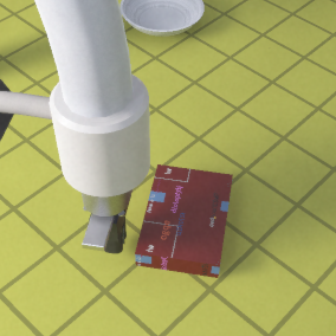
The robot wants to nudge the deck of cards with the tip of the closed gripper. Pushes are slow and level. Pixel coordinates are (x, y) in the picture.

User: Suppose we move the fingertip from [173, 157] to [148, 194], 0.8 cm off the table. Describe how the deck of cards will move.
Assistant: It slides, and turns counterclockwise by about 25° (seen from above).
